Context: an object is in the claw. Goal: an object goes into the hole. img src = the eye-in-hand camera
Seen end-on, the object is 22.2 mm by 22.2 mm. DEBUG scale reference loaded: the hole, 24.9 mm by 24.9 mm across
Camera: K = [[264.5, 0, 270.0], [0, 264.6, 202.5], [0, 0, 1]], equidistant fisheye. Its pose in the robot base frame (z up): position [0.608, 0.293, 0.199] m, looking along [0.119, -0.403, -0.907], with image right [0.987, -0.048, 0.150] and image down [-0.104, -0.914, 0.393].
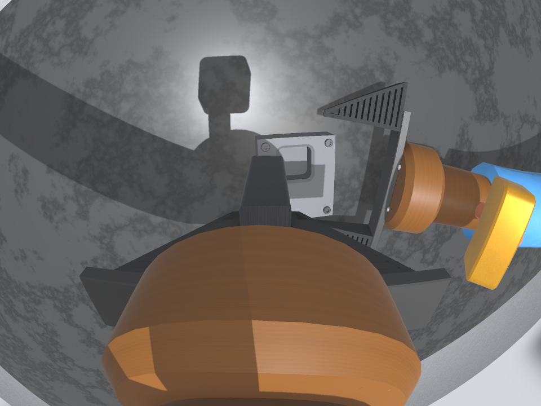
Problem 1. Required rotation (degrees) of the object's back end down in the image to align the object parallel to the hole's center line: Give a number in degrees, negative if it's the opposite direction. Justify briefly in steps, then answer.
Tip at (267, 170)
50 mm back along its center line: (266, 202)
If it were straight, that would be at (280, 197)
The difference has a component of 4.0 px down in the image
At about 1.77 px/mm, that's 4.0 / 1.77 = 2.3 mm
Its back end leans asin(2.3 / 50) = 3° that way, so its tip points up in the image
=> -3

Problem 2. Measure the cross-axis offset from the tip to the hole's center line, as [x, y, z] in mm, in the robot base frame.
[21.8, 1.3, 0.0]

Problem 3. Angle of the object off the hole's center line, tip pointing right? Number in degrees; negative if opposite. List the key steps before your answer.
Tip at (267, 170)
50 mm back along its center line: (266, 202)
If it were straight, that would be at (280, 197)
The difference has a component of 14.3 px left
At about 1.9 px/mm, that's 14.3 / 1.9 = 7.5 mm
Its back end leans asin(7.5 / 50) = 9° that way, so its tip points right
=> +9

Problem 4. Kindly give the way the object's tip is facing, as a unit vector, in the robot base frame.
[0.15, 0.04, -0.99]

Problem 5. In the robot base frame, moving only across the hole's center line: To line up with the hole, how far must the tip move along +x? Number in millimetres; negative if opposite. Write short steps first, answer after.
Move right ≈ 21.7 mm, along [1.00, -0.05, 0.00]
Move down in the image ≈ -2.4 mm, along [-0.05, -1.00, 0.00]
x: 21.7 × 1.0 + -2.4 × -0.05 = 21.8 mm
=> +21.8

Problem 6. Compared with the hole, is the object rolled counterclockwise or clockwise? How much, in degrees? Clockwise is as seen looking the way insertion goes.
3 degrees clockwise

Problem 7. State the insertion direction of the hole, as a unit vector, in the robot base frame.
[0.00, 0.00, -1.00]

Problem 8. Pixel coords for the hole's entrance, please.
(295, 164)

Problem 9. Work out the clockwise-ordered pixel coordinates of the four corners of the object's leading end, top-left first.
(250, 155), (283, 155), (282, 185), (251, 185)

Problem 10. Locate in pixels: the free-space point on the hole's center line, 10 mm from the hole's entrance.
(299, 168)

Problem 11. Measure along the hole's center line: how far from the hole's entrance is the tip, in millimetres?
5.8 mm

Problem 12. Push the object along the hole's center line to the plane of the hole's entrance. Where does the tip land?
(266, 168)
